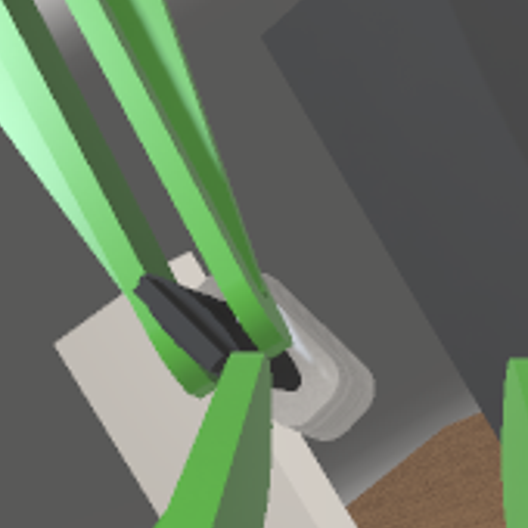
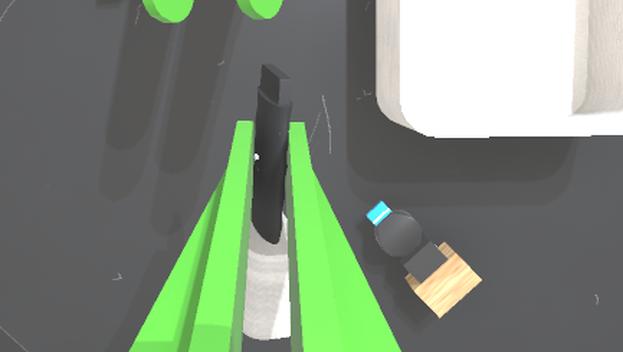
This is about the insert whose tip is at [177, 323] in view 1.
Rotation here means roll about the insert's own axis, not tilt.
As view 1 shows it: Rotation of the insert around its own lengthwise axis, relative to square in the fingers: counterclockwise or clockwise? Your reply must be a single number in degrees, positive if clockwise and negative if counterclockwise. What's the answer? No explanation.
-17
